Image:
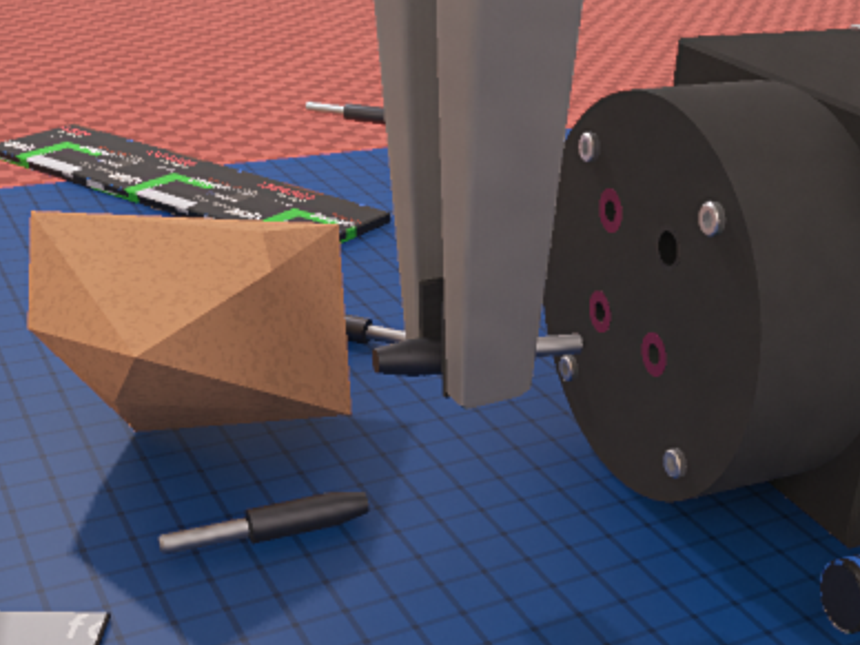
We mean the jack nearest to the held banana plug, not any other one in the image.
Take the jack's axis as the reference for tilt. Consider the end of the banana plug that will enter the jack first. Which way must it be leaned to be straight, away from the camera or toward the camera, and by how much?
Away from the camera, 2°

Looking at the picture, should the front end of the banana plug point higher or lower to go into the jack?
higher

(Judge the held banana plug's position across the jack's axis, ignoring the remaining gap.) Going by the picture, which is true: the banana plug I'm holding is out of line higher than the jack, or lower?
higher

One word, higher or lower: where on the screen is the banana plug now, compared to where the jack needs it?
higher

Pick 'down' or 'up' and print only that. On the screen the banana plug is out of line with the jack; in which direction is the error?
up
